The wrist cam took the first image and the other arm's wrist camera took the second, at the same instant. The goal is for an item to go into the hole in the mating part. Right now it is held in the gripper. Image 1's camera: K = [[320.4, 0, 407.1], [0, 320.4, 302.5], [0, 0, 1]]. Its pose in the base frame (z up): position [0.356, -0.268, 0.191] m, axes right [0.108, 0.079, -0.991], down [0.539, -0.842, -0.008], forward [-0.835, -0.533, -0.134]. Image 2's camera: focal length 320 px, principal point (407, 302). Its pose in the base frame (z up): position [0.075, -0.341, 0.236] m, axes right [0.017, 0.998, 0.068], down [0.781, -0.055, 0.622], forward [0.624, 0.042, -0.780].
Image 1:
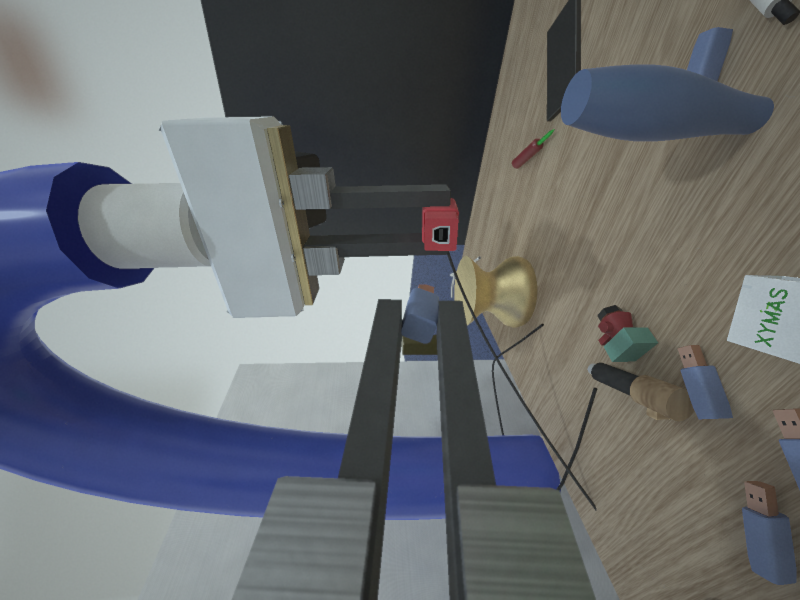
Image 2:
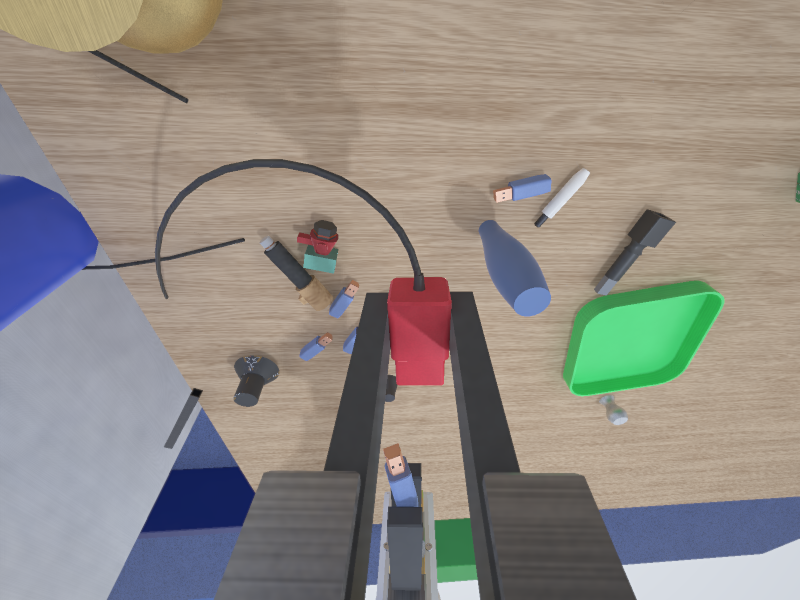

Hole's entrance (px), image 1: (441, 234)
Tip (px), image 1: (424, 291)
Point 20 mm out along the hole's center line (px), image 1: (442, 248)
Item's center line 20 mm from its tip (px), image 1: (421, 308)
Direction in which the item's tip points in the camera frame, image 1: [0.10, -0.39, 0.91]
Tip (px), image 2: (392, 451)
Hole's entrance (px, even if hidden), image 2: (419, 369)
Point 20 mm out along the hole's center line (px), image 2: (420, 402)
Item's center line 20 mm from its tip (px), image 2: (400, 478)
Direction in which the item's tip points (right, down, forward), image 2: [-0.18, -0.88, -0.44]
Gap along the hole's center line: 42.3 mm
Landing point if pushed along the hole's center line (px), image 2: (387, 385)
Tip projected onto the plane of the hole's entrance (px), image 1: (424, 256)
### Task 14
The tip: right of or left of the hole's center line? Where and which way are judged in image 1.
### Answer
Left
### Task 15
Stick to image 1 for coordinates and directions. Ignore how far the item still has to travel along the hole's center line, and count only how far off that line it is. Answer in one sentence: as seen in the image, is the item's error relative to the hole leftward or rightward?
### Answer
Its error is leftward.
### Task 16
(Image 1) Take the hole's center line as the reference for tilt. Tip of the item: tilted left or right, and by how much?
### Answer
Right by 3°
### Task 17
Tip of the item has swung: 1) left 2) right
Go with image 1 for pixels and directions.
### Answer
2
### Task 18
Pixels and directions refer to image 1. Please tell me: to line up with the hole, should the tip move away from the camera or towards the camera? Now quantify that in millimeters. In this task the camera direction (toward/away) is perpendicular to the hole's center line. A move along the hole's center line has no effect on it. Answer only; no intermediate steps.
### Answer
12.6 mm towards
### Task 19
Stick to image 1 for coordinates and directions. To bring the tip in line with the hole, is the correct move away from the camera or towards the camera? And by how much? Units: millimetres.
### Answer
12.6 mm towards
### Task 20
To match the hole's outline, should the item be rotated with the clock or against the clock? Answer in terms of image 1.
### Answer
against
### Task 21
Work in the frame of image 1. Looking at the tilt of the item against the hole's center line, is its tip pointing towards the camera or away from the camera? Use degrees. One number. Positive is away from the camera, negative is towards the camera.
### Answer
9
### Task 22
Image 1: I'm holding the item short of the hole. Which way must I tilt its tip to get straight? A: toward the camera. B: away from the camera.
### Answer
A
